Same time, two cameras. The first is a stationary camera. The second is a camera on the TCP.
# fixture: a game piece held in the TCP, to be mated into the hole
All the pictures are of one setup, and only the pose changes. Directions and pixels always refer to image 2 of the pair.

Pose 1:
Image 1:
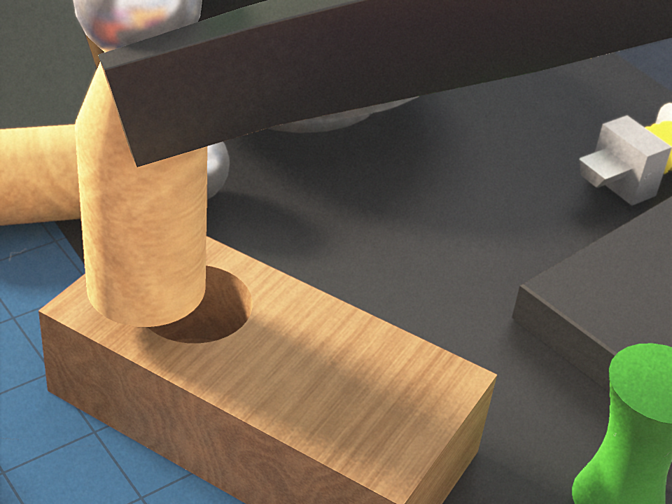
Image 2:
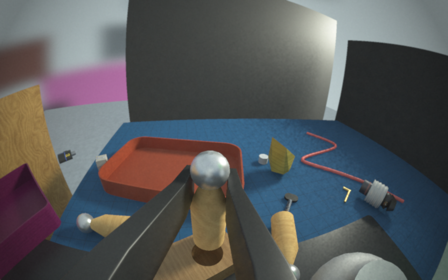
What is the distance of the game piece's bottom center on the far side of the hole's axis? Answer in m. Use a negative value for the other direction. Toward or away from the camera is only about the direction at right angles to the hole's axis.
0.0109
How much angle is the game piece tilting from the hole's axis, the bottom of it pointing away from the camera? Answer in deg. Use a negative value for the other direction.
0
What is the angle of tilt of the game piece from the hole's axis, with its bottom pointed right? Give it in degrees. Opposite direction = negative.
0
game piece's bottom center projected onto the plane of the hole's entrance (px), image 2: [208, 242]
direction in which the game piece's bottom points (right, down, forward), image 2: [-0.07, 0.90, 0.42]

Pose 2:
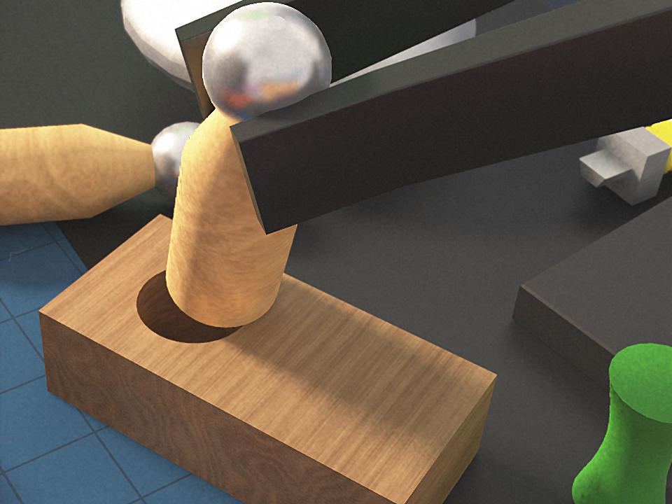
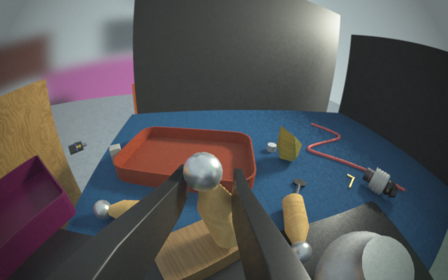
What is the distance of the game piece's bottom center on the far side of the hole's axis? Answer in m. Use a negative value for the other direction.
-0.0069
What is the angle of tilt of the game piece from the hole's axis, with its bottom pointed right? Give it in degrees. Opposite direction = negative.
17
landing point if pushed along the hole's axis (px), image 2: [228, 237]
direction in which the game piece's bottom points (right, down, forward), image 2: [0.24, 0.87, 0.44]

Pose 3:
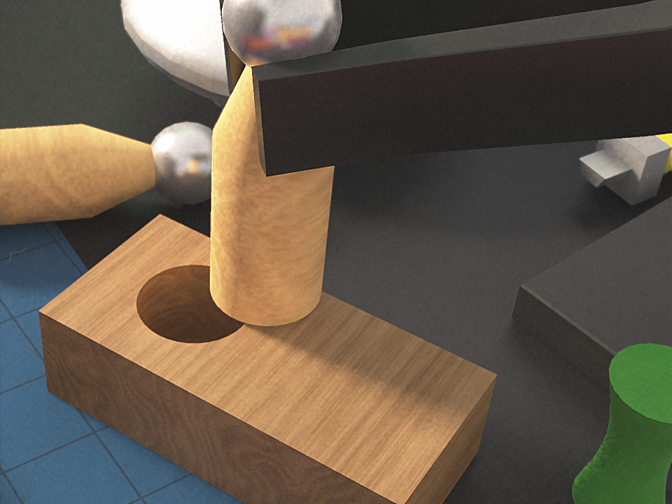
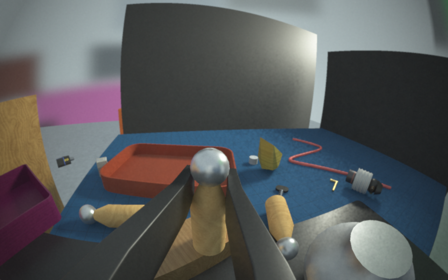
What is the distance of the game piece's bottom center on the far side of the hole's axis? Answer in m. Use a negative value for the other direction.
-0.0169
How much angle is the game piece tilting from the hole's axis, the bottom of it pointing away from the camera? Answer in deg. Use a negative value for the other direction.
0
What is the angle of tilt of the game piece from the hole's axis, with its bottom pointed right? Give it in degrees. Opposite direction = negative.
0
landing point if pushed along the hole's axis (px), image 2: [209, 243]
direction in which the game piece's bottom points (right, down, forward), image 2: [-0.05, 0.95, 0.31]

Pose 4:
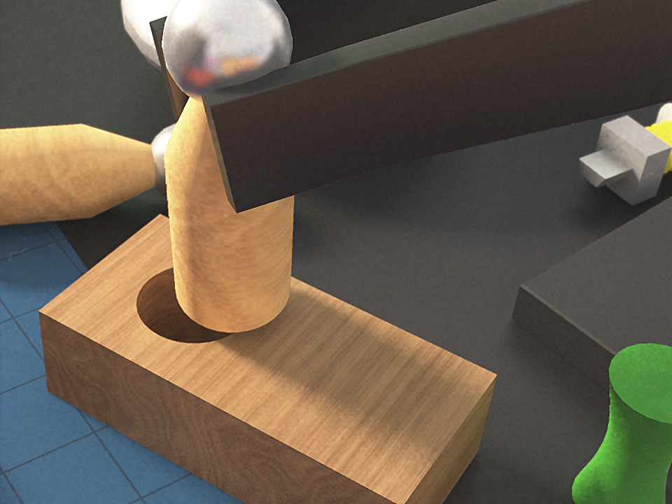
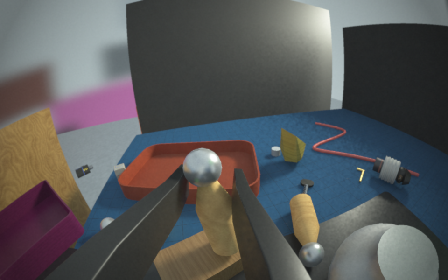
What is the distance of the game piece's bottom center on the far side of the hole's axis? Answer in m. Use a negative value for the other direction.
-0.0080
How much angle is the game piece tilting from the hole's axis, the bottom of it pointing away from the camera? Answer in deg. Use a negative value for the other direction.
-6
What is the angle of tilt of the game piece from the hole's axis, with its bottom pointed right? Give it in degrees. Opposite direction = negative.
8
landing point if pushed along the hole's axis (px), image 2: [228, 246]
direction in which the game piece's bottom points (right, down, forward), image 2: [0.23, 0.93, 0.29]

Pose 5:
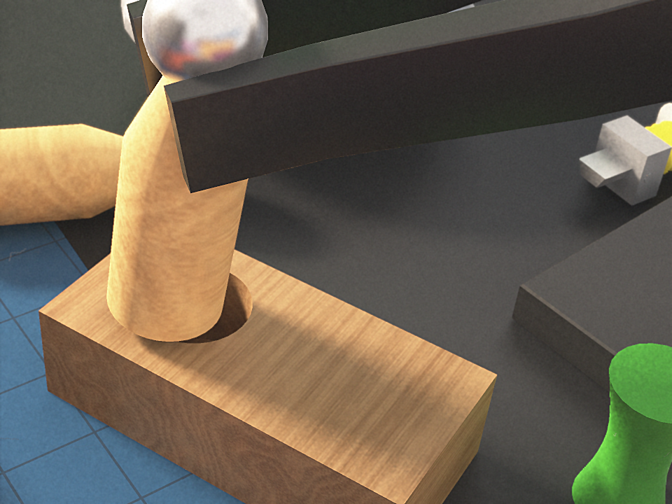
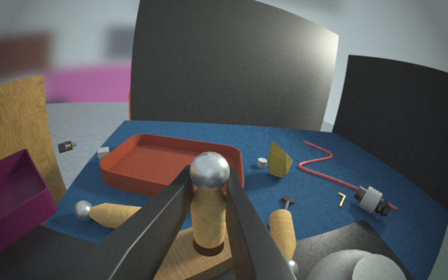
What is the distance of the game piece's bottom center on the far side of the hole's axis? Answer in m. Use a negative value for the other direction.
0.0069
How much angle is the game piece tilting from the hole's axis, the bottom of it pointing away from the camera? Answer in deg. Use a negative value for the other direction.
6
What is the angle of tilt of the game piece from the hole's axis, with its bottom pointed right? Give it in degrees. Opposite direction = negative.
4
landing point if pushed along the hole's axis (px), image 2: [208, 237]
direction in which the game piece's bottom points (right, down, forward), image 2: [-0.06, 0.88, 0.47]

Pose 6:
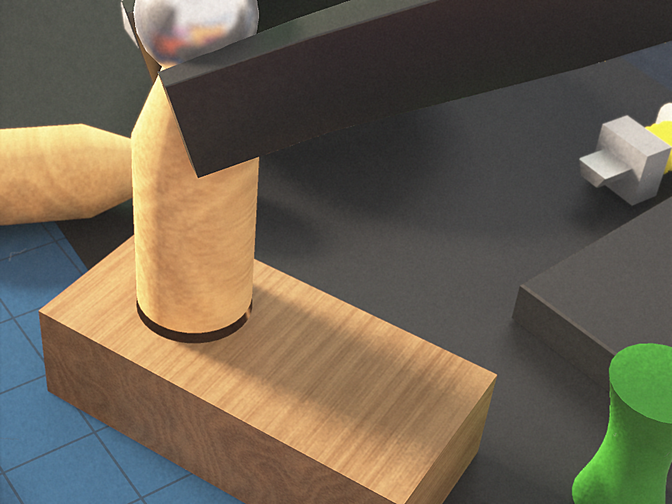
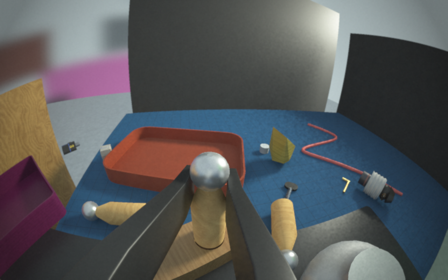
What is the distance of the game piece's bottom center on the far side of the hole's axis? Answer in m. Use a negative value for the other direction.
0.0000
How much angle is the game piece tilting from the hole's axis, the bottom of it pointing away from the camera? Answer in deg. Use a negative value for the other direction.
0
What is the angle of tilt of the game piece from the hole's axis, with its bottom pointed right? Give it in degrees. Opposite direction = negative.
0
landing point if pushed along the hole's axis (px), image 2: [209, 237]
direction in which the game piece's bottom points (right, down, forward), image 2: [-0.06, 0.88, 0.47]
